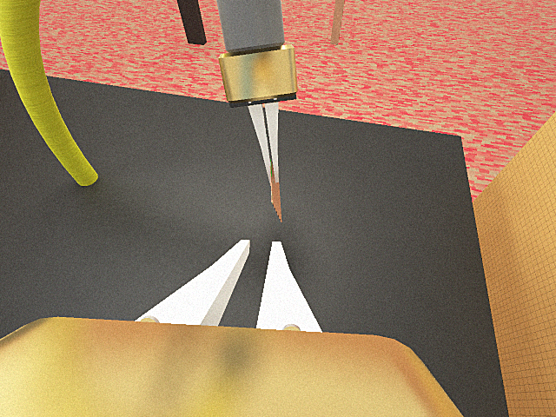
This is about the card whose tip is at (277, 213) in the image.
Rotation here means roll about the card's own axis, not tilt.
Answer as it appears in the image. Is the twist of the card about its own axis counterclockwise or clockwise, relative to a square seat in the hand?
counterclockwise
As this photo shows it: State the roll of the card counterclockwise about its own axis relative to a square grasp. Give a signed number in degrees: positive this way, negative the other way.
8.8
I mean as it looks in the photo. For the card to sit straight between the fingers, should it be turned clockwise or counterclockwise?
clockwise
